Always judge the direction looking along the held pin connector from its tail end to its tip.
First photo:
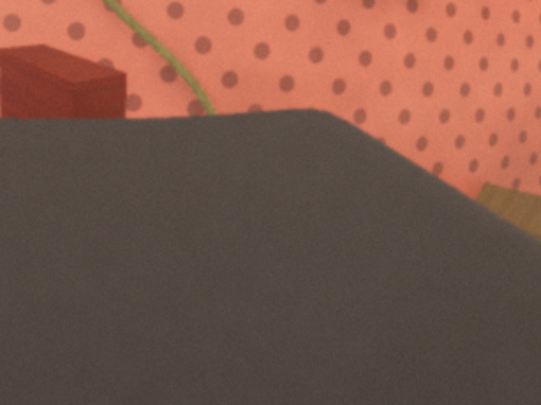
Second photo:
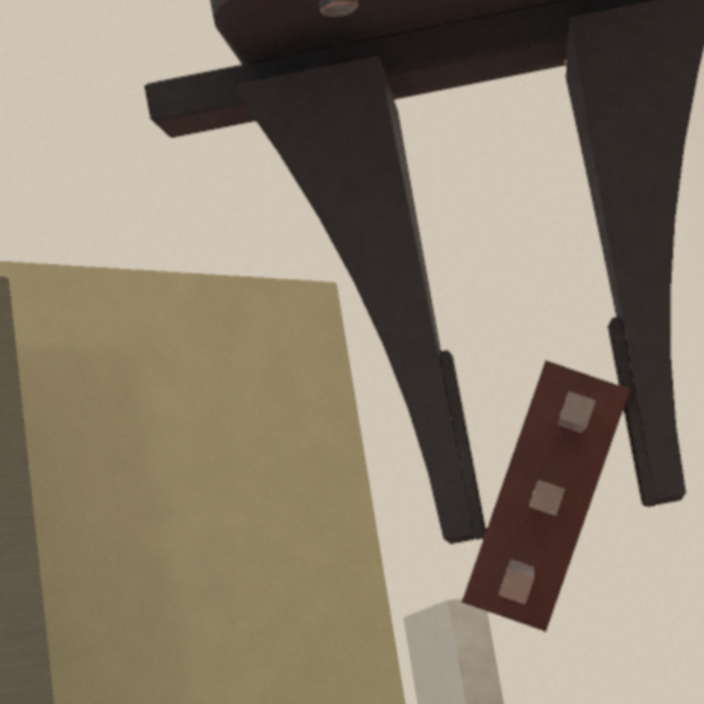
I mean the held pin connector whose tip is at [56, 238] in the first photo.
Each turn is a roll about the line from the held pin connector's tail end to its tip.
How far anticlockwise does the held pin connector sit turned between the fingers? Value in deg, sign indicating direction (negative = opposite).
30
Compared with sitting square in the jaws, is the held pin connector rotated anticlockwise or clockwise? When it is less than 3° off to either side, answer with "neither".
Anticlockwise
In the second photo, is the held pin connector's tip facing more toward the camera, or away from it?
Toward
